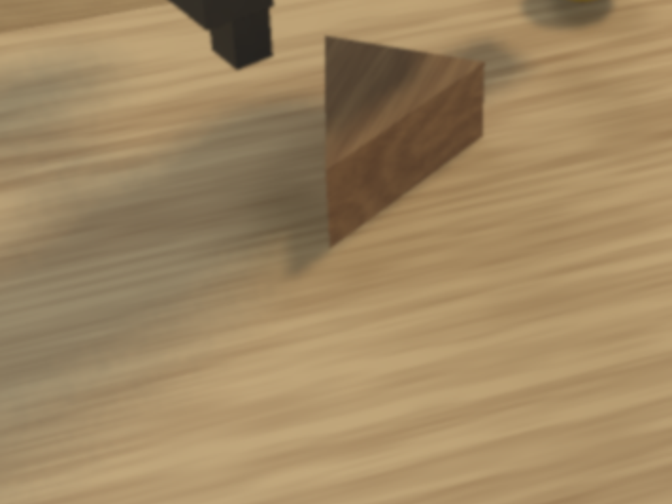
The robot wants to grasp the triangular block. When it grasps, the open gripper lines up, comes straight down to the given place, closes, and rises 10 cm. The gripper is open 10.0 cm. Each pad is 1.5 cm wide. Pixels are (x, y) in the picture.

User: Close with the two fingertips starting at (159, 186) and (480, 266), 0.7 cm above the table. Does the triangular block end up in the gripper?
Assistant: Yes.
